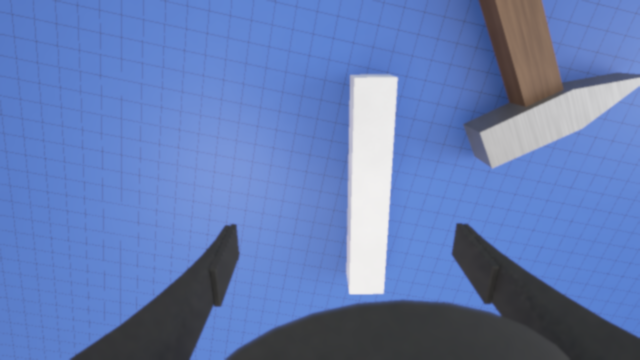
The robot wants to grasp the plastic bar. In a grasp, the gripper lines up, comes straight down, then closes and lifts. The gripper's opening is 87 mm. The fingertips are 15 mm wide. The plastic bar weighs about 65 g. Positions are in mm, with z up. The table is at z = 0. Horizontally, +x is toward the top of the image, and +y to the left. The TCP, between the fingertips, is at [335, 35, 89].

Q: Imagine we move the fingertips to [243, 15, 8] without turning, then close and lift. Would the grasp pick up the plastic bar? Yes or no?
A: No

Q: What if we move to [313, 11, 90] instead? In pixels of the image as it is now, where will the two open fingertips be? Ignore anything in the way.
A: [297, 285] and [500, 284]

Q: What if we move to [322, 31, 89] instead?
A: [248, 267] and [456, 266]

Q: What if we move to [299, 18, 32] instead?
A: [291, 242] and [437, 241]

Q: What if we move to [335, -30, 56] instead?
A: [383, 204] and [558, 203]

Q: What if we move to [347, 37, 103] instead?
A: [220, 230] and [466, 229]

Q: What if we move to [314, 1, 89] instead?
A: [322, 281] and [525, 280]

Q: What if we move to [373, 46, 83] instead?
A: [203, 144] and [430, 143]
